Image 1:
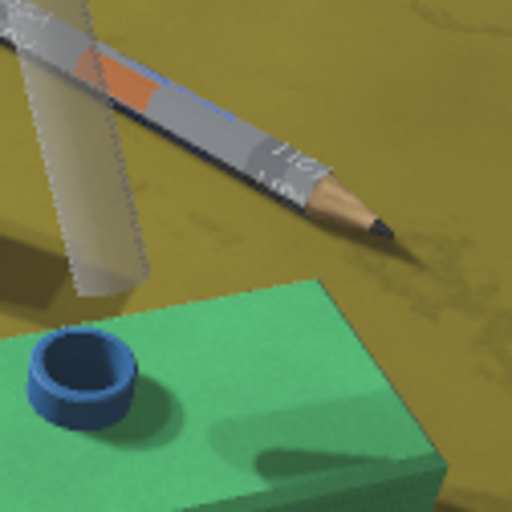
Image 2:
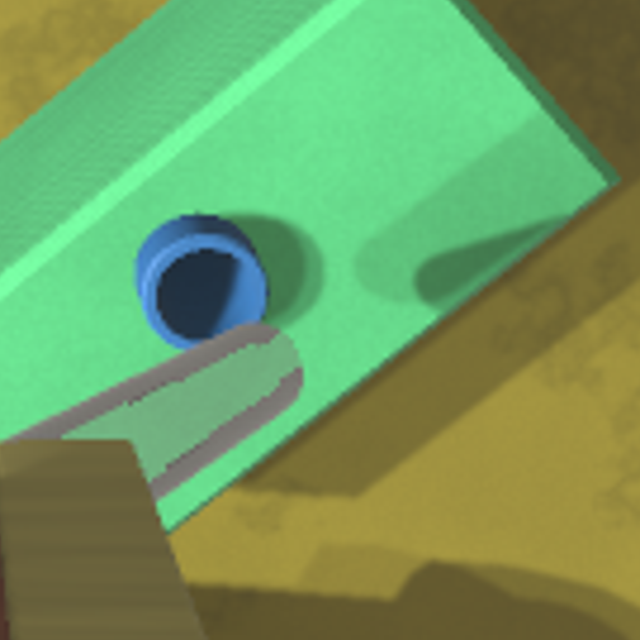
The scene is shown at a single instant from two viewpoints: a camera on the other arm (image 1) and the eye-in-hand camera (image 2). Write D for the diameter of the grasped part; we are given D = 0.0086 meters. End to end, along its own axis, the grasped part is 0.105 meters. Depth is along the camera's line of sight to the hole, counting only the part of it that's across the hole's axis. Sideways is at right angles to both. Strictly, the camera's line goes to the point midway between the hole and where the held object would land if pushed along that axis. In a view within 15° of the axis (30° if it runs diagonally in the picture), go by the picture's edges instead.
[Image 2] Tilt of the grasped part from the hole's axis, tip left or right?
right
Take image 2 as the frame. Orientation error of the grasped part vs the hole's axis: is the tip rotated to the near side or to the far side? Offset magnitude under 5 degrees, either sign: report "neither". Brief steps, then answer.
Tip at (258, 369)
30 mm back along its center line: (160, 427)
If it were straight, that would be at (339, 563)
The difference has a component of 153.5 px to the near side
At about 11.61 px/mm, that's 153.5 / 11.61 = 13.2 mm
Its rear end leans asin(13.2 / 30) = 26° that way, so its tip points to the far side
Final answer: far side
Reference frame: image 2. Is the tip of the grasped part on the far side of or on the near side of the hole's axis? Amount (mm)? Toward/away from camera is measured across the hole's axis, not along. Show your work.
Image 2: tip at (258, 369), hole at (205, 295)
Image 1: tip at (113, 283), hole at (84, 361)
Let g be the gap along the axis, d the offset away from image 2's camera, and s the offset to the right in image 2
s ≈ 2.0 mm
In image 2 it looks 7.8 mm out along the axis: 0.47 g + 0.88 d - 0.01 s = 7.8
In image 1 it looks 9.3 mm out along the axis: 0.72 g - 0.69 d + 0.09 s = 9.3
Solving: g = 14.0 mm, d = 1.4 mm
Final answer: far side, 1.4 mm
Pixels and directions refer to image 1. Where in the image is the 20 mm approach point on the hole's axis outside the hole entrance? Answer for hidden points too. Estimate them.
(101, 234)
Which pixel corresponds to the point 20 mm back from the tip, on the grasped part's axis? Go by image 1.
(72, 113)
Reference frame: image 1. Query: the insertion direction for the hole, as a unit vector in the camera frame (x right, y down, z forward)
[-0.05, 0.69, 0.72]
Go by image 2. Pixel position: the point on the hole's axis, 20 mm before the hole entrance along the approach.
(245, 396)
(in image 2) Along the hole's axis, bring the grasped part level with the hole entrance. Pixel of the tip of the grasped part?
(229, 300)
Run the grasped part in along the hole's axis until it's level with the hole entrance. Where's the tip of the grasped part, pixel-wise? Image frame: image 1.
(100, 370)
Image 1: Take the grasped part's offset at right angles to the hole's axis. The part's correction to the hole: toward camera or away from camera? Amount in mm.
Away from camera, 1.1 mm.
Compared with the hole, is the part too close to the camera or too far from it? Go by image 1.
Too close
